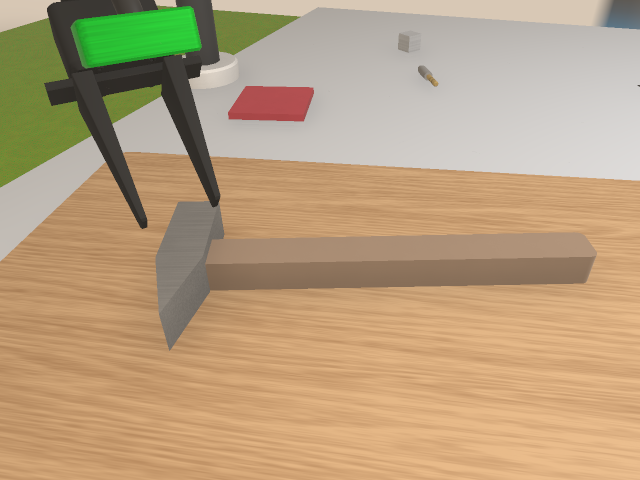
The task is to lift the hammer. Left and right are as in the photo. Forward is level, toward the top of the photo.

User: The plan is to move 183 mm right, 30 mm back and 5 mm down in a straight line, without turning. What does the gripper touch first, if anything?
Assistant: Nothing
